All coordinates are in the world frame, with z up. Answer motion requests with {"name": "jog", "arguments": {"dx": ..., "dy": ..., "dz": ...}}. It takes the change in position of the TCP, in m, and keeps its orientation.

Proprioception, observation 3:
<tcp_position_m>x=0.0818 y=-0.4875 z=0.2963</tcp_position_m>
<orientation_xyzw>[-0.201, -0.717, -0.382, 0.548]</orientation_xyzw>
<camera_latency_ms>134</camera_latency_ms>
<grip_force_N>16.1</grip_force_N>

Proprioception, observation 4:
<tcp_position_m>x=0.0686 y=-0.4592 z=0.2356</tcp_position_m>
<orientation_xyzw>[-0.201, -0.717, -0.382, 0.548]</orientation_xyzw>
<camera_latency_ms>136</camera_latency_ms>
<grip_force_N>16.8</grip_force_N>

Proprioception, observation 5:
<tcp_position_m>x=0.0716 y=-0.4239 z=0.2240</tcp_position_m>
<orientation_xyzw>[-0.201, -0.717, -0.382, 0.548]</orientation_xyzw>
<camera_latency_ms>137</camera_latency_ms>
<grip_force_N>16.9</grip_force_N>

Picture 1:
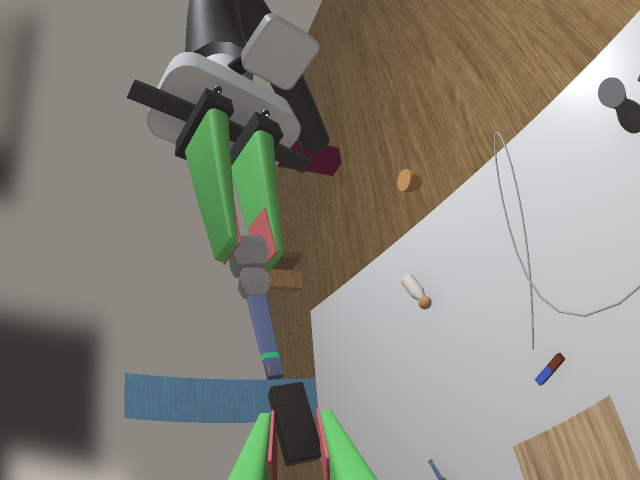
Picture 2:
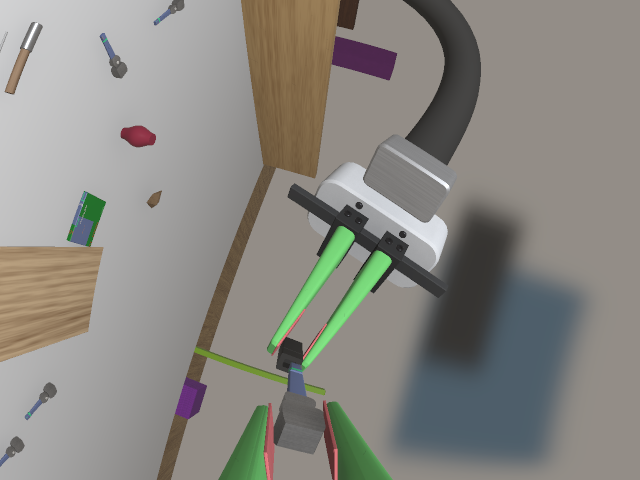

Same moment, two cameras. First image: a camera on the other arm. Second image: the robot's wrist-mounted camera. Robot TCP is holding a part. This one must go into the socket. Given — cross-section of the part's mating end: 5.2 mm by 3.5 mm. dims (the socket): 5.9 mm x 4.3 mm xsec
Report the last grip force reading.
16.9 N
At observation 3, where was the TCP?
x=0.0818 y=-0.4875 z=0.2963
